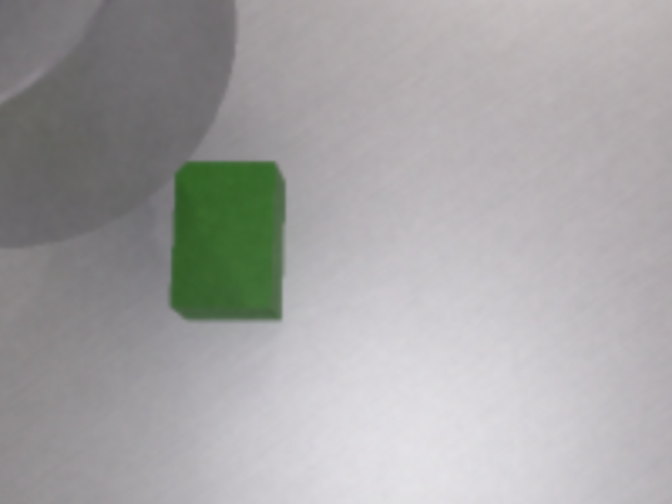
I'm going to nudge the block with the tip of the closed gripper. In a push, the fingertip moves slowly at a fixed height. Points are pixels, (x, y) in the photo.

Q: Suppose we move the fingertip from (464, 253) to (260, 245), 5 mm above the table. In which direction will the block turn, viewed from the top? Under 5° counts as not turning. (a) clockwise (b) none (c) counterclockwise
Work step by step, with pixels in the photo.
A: In the photo, it goes mostly left.
The center of mass is at (229, 242).
The push's line passes through the center of mass.
Pushing left, through the center of mass, slides it with almost no turn.
Answer: b
